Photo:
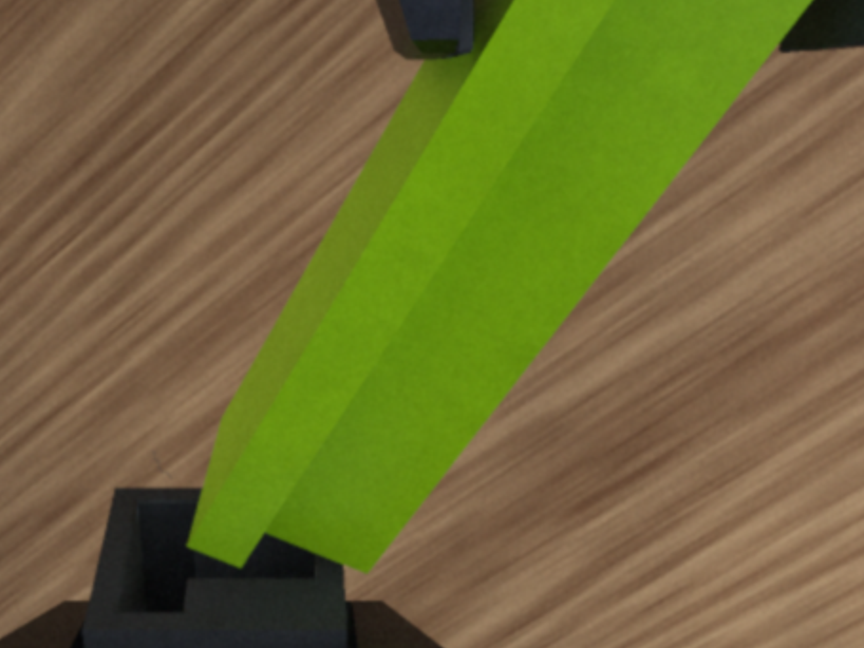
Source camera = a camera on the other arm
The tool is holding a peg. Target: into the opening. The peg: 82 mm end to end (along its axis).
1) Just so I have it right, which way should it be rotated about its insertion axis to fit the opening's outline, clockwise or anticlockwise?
Anticlockwise
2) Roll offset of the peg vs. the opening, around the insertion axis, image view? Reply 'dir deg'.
cw 5.0
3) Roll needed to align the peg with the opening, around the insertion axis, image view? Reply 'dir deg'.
ccw 5.0
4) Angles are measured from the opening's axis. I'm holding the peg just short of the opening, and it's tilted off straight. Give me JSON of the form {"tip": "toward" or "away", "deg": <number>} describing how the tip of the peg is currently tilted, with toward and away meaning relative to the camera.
{"tip": "away", "deg": 16.1}
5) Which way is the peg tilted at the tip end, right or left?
Left
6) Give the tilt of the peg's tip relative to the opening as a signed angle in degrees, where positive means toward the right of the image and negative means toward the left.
-23.4°
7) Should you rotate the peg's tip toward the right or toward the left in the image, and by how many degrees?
Toward the right, 23.4°
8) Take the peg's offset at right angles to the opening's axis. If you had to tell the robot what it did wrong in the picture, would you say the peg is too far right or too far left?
I'd say it's too far right.
